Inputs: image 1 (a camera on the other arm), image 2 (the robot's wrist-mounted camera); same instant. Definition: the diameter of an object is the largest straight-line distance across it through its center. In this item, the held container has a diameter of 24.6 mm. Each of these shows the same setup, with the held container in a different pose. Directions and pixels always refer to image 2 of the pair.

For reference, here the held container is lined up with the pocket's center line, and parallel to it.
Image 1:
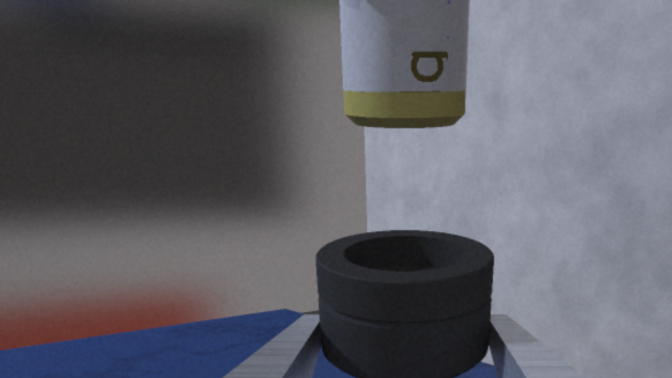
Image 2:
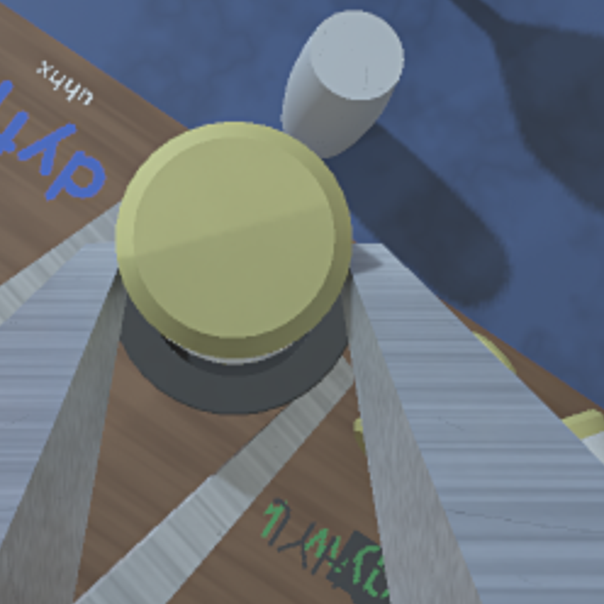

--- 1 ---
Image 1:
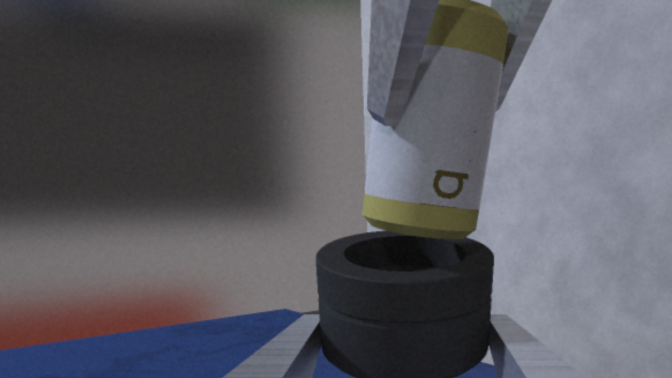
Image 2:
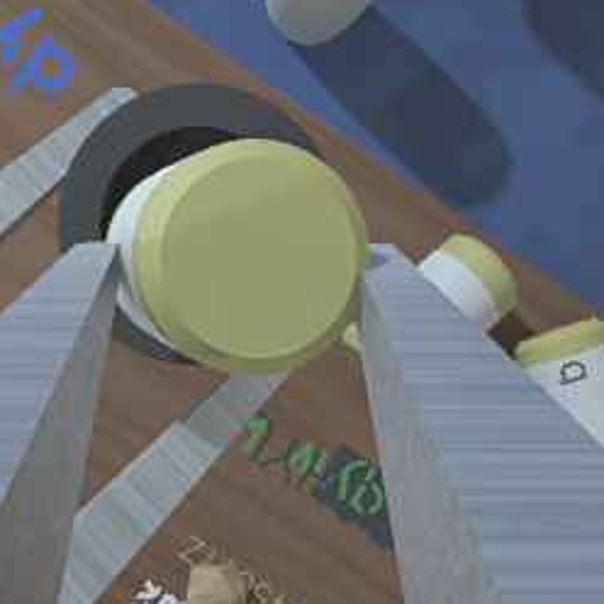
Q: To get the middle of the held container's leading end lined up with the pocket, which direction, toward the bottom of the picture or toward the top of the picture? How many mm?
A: 4.3 mm up
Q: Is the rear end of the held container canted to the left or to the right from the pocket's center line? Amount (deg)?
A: 11° right
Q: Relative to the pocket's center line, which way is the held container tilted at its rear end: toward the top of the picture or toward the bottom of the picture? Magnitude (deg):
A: 0°
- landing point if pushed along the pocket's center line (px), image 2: x=194, y=255

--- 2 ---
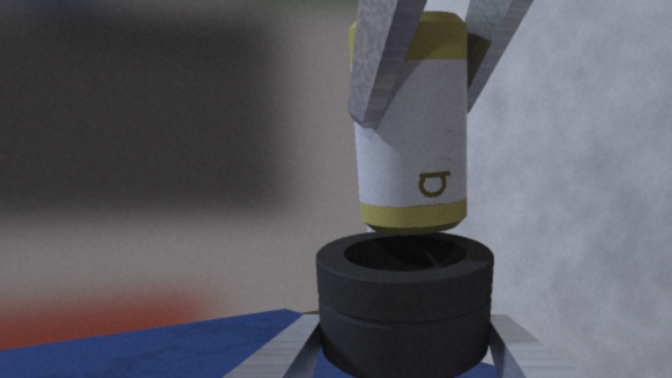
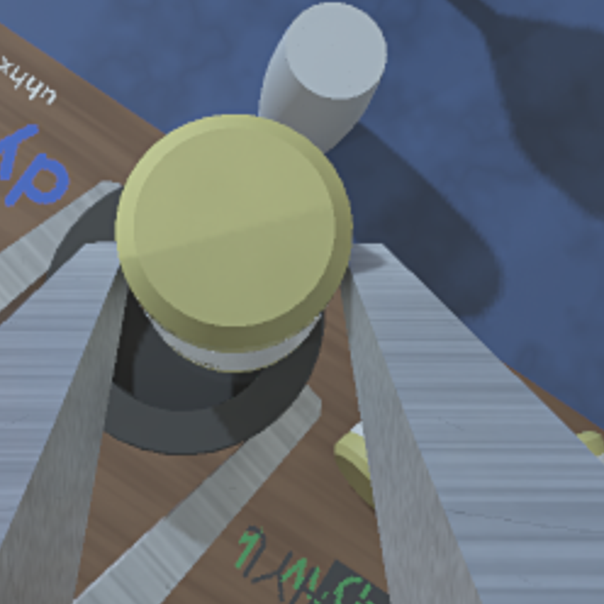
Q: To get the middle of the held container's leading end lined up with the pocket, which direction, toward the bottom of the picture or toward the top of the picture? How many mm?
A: 3.7 mm down
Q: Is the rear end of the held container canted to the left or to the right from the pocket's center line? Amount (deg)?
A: 0°
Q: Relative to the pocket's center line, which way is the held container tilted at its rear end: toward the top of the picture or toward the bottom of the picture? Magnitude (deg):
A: 3° up
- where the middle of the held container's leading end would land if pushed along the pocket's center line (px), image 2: x=234, y=286

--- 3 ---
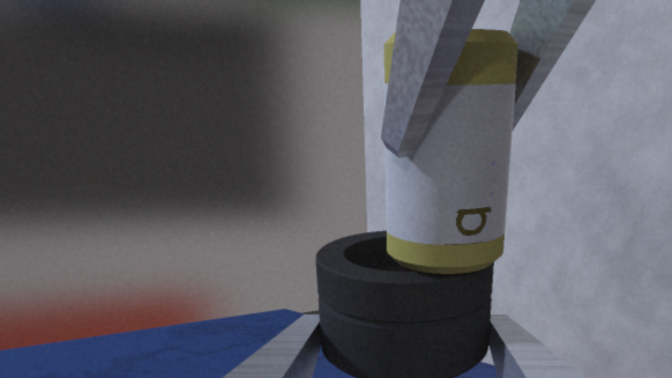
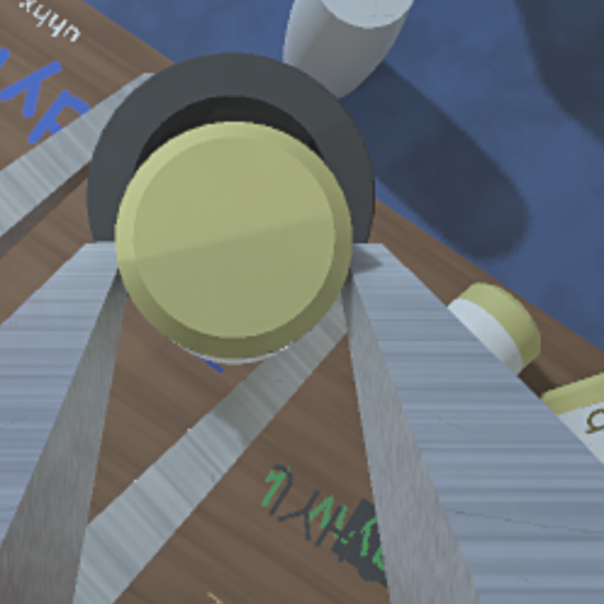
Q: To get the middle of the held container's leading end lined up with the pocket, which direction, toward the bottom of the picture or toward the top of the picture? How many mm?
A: 11.1 mm up
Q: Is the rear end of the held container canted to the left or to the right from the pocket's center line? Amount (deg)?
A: 0°
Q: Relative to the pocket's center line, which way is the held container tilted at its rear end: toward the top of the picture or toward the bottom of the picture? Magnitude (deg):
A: 0°
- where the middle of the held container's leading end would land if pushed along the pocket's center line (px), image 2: x=234, y=274
